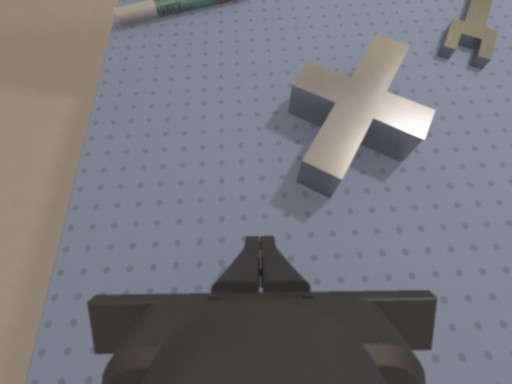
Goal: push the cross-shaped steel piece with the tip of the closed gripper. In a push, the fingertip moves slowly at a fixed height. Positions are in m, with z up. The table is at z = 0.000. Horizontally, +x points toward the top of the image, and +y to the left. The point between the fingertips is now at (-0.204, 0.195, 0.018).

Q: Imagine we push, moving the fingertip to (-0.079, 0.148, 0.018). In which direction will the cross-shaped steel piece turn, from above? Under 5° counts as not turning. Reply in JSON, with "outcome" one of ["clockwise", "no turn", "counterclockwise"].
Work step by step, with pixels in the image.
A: The push goes from (260, 249) to (317, 94).
In the image, it goes mostly up.
The center of mass is at (354, 111).
The push's line passes left of the center of mass.
Pushing up, left of the center of mass, turns it clockwise.
Answer: {"outcome": "clockwise"}
